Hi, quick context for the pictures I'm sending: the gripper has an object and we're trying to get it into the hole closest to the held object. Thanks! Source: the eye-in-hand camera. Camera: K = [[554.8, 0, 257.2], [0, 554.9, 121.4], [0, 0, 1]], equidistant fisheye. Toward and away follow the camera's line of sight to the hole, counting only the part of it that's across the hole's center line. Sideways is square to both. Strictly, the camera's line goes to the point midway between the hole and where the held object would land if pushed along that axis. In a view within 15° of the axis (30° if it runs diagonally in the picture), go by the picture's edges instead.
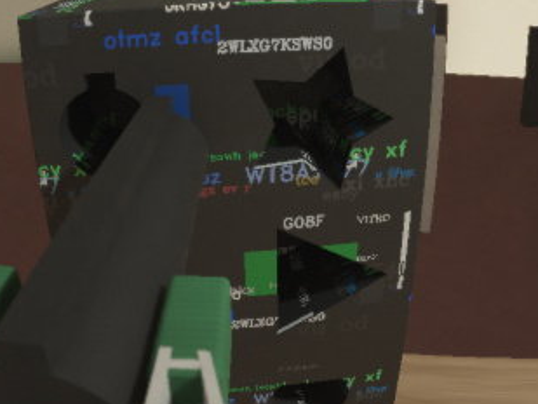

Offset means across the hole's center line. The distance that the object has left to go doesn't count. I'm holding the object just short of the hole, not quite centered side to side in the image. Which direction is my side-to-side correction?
Leftward.
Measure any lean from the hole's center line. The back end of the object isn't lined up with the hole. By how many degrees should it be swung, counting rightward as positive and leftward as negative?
+5.5°
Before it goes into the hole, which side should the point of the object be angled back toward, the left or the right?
It should be angled back toward the left.
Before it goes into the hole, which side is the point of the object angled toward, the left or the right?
It's angled toward the right.
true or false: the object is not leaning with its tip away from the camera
true
